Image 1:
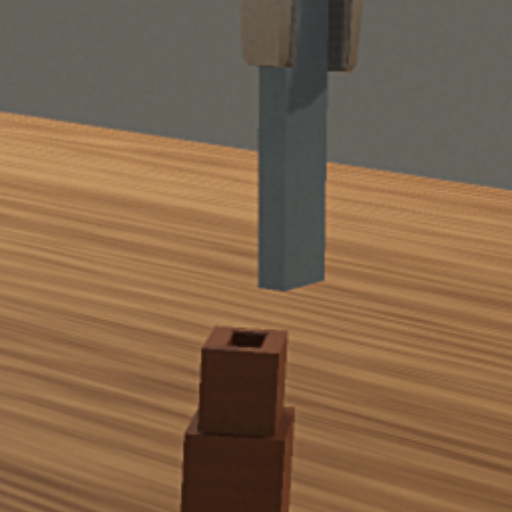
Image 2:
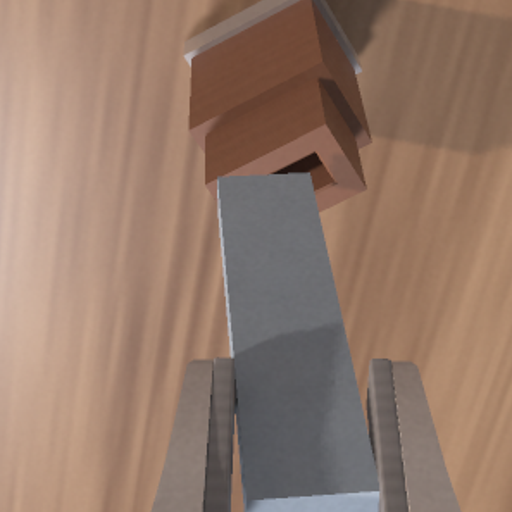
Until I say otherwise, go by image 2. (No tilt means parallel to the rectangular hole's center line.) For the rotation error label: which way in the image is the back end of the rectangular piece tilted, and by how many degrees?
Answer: Right, 2.8°
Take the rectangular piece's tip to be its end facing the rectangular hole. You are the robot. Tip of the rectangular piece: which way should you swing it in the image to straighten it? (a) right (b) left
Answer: a
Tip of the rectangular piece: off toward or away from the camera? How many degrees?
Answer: Toward, 1.5°
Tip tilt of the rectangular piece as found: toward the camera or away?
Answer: As found, the tip is tilted 1.5° toward the camera.
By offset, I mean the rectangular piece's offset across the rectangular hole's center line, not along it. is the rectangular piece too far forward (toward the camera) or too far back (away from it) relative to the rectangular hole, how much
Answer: too far forward, 6.6 mm
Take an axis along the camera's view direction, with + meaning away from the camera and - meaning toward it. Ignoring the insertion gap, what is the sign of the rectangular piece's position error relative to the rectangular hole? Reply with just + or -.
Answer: -
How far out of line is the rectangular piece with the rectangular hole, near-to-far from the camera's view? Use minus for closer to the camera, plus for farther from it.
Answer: -6.6 mm
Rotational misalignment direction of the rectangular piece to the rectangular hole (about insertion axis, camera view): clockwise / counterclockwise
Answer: clockwise
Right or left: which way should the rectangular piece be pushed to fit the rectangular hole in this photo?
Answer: It should be pushed to the right.
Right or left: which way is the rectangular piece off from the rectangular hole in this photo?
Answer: It's off to the left.
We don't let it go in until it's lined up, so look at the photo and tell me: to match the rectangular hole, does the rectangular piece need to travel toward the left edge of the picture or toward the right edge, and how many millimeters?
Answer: Toward the right edge, 3.3 mm
